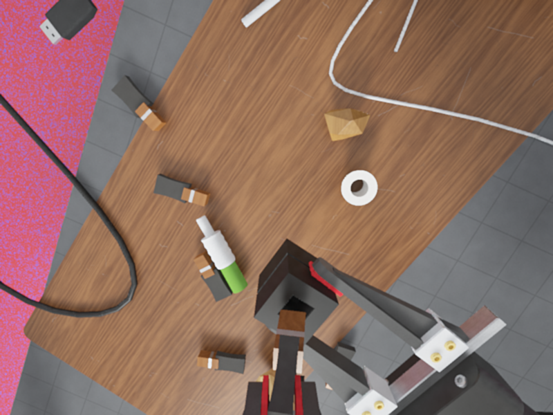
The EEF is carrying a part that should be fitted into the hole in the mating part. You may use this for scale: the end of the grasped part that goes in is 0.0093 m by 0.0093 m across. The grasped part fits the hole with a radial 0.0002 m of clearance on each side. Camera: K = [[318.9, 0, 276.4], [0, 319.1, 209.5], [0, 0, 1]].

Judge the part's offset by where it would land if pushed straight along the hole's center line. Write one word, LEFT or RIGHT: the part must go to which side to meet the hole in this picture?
RIGHT
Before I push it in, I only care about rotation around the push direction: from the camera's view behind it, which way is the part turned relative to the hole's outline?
Counterclockwise
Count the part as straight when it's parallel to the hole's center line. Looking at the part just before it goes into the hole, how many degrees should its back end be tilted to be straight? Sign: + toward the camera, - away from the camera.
+5.4°
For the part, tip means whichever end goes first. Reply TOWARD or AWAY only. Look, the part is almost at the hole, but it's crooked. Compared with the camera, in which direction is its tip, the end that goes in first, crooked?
TOWARD
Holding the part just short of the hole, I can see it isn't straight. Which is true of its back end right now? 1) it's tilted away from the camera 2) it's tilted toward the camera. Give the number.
1
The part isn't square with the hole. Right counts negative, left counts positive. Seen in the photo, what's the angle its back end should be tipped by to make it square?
-7.3°
